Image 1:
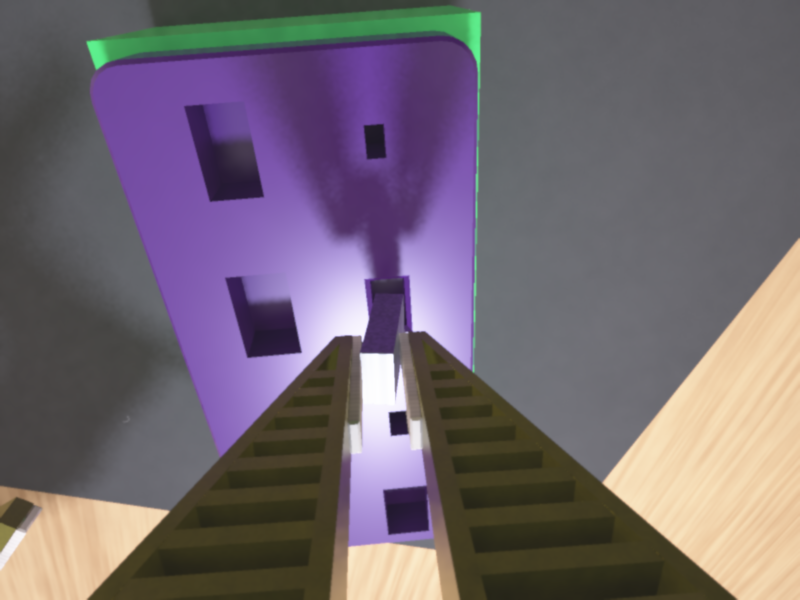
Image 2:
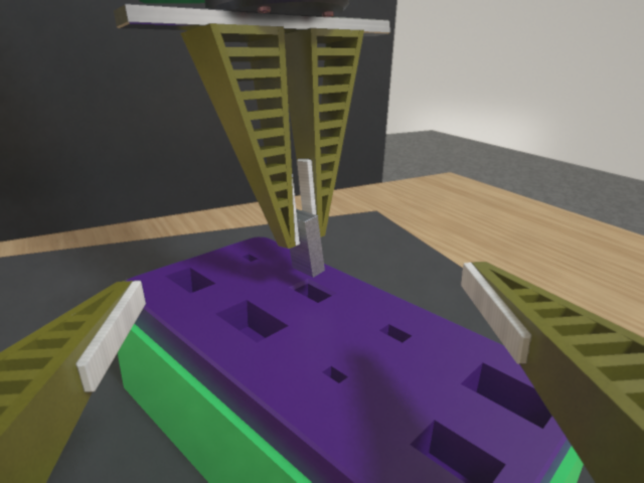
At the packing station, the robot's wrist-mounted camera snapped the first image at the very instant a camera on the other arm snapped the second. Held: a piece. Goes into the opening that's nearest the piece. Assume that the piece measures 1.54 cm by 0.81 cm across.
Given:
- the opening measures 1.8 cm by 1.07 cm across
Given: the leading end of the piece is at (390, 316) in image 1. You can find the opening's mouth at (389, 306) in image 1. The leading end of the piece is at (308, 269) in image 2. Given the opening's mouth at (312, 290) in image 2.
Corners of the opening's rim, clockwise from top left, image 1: (369, 283), (404, 280), (407, 327), (375, 330)
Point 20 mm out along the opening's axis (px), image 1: (392, 343)
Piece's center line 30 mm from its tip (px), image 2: (300, 215)
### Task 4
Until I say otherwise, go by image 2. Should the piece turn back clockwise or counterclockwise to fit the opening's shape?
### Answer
counterclockwise
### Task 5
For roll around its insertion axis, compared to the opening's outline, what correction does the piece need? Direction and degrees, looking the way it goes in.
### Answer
Counterclockwise 2°
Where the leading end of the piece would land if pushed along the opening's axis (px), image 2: (308, 287)
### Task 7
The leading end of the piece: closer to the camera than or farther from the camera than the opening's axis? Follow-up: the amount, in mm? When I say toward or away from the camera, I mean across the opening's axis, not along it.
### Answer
Farther, 2 mm
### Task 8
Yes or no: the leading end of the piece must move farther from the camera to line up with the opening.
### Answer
No
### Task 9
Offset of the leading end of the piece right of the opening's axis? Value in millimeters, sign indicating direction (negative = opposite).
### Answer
-2
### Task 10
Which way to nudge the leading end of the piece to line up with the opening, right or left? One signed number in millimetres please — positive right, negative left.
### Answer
2
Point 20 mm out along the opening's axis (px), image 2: (313, 254)
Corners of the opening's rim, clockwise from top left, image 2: (293, 287), (307, 280), (332, 293), (317, 300)
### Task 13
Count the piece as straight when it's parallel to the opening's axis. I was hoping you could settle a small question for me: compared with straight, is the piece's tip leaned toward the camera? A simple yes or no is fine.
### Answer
No
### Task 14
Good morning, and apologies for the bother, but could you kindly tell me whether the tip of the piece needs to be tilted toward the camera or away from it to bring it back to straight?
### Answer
Toward
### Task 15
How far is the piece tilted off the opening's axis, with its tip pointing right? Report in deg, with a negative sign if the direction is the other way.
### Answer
8
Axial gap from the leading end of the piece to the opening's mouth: 11 mm
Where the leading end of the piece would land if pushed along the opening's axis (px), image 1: (388, 297)
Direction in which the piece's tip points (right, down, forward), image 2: [0.12, 0.88, 0.46]
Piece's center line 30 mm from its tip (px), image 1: (377, 379)
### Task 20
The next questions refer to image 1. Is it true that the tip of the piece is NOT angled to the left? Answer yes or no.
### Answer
yes
